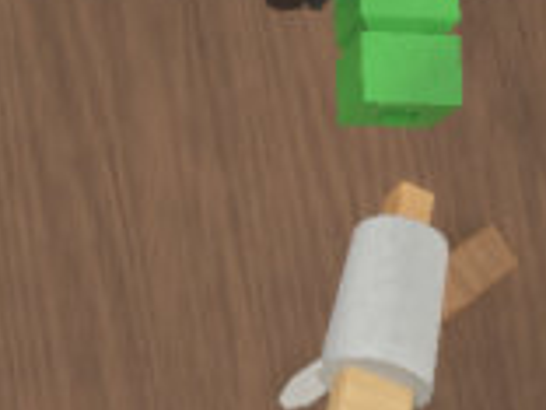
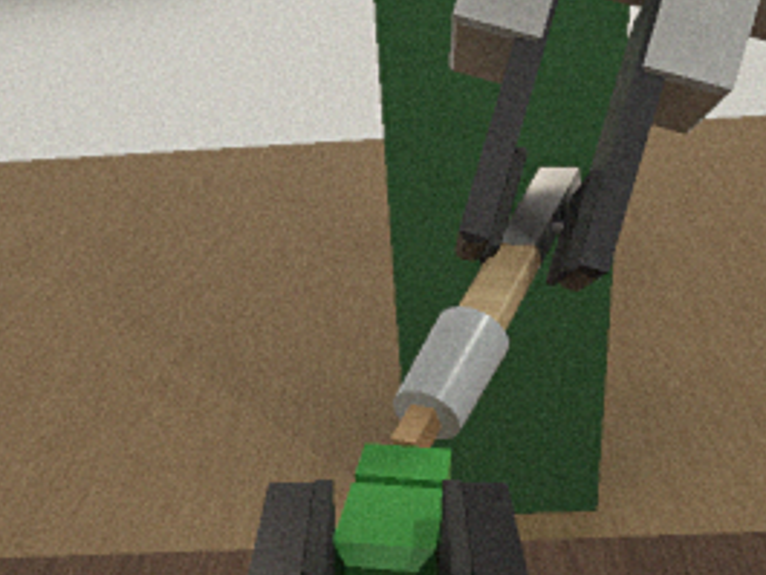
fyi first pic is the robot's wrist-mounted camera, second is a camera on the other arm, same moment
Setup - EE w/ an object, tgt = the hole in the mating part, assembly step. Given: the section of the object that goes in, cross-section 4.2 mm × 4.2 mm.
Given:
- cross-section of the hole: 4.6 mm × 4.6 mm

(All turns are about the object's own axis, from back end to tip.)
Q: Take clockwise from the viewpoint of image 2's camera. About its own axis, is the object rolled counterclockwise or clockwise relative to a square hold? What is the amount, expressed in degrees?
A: 26 degrees counterclockwise
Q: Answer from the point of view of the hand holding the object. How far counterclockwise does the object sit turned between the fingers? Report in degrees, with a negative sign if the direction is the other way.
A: -26
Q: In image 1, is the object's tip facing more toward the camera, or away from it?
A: away
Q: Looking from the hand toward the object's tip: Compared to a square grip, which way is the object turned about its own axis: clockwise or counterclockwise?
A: clockwise
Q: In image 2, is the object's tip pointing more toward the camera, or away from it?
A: toward
